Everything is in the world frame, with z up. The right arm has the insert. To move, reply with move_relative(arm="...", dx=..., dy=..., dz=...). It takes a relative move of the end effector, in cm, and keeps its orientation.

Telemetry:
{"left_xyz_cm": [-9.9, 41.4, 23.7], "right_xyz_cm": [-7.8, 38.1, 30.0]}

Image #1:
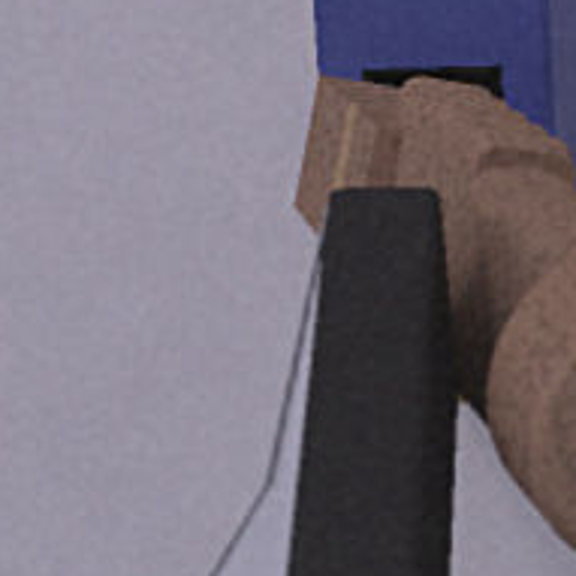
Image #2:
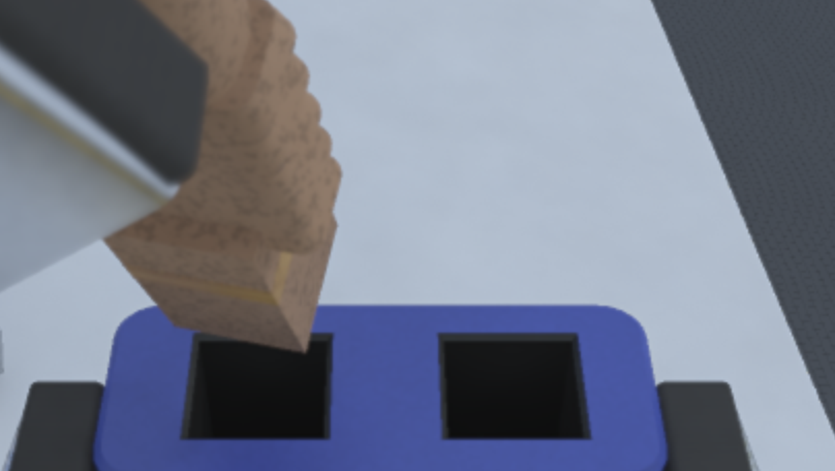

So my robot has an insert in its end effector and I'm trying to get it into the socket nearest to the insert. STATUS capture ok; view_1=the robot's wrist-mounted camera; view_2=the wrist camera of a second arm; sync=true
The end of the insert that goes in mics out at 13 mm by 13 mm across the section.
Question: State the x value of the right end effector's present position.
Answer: -7.8
